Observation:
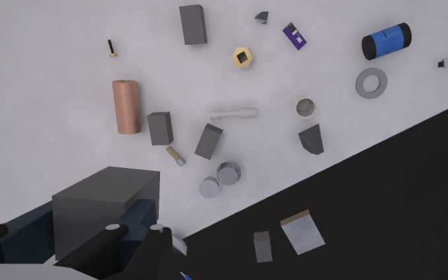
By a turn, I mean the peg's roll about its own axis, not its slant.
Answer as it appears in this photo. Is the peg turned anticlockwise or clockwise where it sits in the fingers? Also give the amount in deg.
6.0° clockwise
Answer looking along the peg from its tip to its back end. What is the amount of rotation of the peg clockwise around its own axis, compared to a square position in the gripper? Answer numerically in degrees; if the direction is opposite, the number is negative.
-6.0
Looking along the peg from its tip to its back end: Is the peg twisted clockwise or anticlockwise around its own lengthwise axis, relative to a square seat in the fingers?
Anticlockwise
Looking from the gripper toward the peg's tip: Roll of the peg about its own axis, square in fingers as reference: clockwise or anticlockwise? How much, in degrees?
6.0° clockwise
